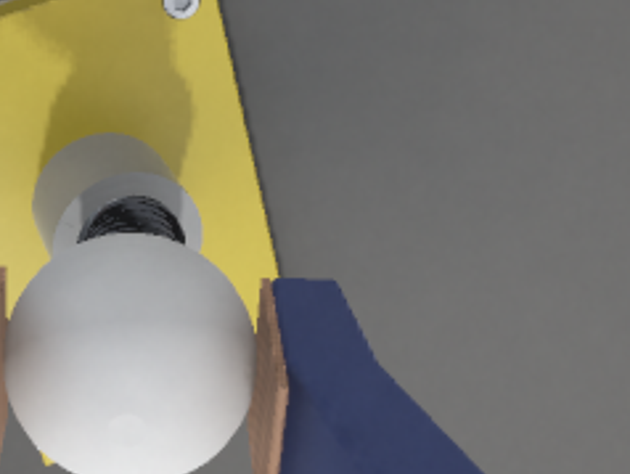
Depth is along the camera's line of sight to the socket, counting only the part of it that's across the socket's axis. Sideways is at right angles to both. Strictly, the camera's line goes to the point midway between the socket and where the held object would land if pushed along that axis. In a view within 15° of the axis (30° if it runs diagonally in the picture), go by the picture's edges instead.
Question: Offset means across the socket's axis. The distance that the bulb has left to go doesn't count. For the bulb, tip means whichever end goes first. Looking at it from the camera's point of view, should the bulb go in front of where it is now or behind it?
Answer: behind

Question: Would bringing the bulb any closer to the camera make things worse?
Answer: Yes

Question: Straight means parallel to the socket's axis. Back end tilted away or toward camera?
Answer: toward

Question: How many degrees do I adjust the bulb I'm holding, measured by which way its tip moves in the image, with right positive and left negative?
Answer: -14°

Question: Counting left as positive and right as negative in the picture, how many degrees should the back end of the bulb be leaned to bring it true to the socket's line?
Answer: -14°

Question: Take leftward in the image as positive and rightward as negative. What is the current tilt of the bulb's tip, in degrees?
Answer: -14°

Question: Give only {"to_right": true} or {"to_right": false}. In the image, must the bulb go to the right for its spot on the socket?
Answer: {"to_right": false}
